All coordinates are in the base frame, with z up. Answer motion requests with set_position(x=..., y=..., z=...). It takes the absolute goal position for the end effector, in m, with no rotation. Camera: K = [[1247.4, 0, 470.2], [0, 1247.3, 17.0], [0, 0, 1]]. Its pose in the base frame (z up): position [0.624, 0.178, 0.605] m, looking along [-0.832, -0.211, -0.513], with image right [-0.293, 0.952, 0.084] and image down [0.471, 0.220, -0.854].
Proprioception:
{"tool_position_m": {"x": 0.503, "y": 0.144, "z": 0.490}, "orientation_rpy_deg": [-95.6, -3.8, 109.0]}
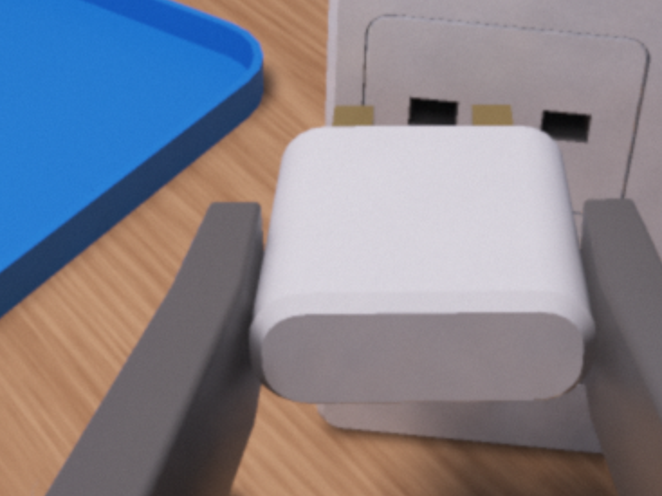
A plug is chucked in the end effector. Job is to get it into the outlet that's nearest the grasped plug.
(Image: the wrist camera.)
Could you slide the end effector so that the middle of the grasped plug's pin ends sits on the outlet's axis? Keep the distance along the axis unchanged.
set_position(x=0.500, y=0.156, z=0.487)

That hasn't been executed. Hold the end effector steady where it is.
set_position(x=0.503, y=0.144, z=0.490)
